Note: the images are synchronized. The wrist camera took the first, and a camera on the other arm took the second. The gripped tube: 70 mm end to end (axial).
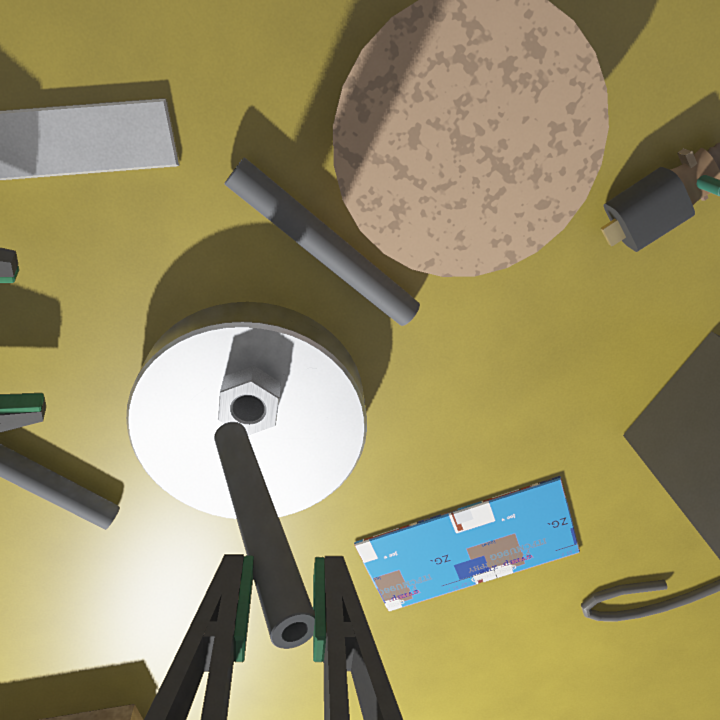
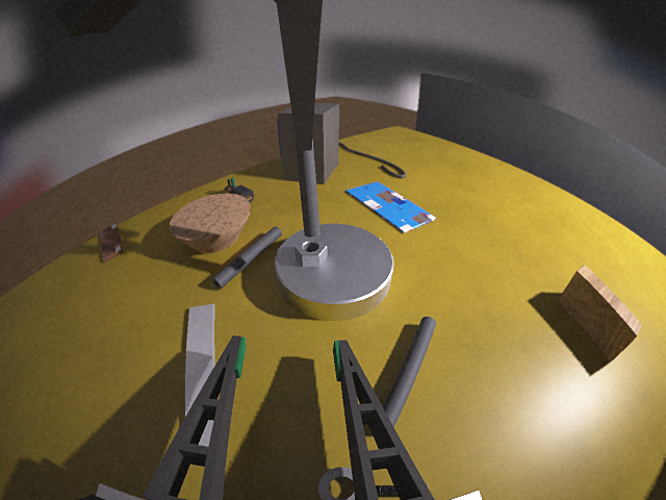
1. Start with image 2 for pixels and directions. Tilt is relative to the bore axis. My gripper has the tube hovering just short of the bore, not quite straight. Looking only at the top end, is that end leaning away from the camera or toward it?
Away from the camera.
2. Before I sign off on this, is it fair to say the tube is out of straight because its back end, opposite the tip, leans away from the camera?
Yes
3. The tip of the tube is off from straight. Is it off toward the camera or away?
toward
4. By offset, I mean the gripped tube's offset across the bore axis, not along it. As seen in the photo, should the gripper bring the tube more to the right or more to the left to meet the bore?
It should bring it more to the left.
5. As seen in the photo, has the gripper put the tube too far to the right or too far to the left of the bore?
It has put it too far to the right.
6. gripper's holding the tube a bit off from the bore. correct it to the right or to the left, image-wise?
to the left
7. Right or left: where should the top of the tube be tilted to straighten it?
right
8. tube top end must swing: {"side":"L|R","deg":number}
{"side":"R","deg":2}
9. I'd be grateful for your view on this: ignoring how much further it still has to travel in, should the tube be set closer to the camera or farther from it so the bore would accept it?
farther
